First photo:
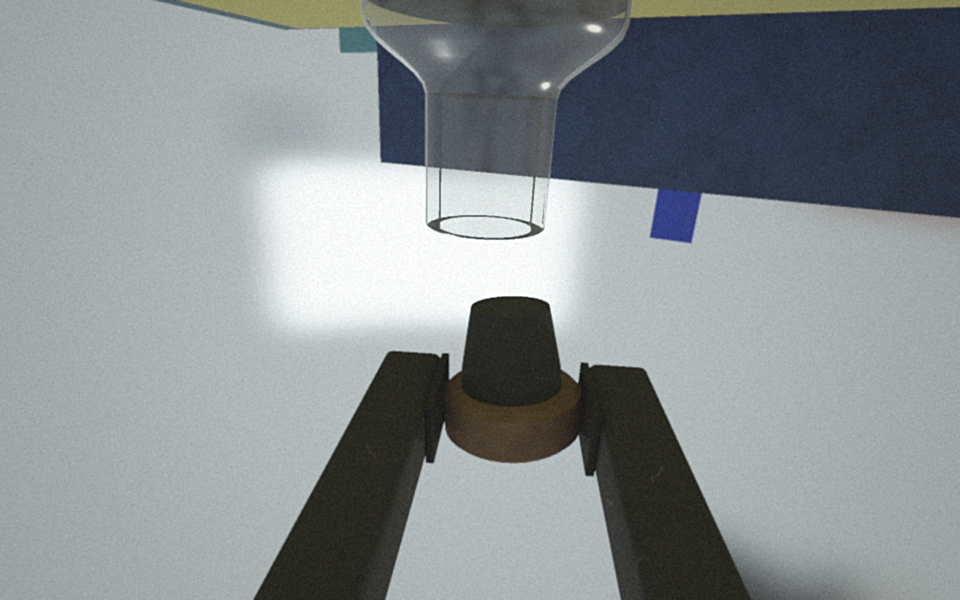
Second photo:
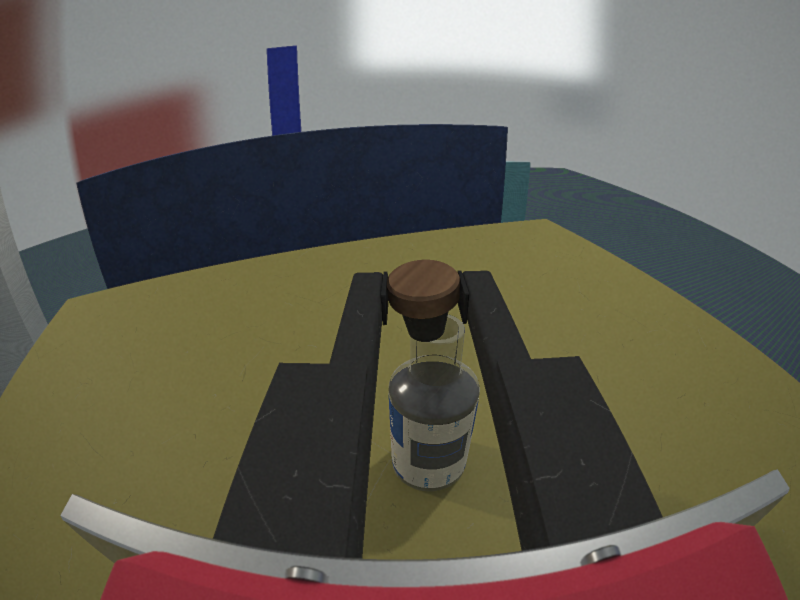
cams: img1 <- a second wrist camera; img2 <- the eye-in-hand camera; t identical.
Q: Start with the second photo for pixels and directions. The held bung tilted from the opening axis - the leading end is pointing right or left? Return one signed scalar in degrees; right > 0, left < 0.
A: 4.2
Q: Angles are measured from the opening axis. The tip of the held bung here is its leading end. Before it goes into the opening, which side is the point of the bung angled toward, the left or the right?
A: It's angled toward the right.
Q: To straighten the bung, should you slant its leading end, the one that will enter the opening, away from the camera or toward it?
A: toward
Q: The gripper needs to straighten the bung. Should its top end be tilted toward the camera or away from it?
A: away
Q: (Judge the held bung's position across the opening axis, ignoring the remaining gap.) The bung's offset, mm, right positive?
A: -4 mm
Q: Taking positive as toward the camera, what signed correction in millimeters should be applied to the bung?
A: -16 mm
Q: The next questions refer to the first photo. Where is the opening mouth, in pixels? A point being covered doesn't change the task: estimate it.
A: [484, 226]
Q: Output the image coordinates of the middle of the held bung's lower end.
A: [510, 305]
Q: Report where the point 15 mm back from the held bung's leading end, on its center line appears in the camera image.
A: [511, 386]
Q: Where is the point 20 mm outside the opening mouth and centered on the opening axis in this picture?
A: [480, 321]
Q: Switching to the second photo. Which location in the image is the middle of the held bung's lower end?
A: [426, 329]
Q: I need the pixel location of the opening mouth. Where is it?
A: [437, 327]
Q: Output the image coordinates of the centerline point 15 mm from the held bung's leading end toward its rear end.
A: [424, 296]
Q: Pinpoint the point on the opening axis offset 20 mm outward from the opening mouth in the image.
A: [439, 284]
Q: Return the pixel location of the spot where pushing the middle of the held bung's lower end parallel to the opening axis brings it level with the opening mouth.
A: [425, 350]
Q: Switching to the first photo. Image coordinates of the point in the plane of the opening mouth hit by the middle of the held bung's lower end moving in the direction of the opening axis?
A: [514, 249]
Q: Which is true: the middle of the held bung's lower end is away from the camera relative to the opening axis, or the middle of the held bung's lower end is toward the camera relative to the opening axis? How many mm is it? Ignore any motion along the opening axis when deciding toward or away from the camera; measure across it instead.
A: 16 mm toward
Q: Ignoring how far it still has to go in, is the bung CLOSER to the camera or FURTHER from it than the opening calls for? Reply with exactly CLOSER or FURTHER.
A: CLOSER
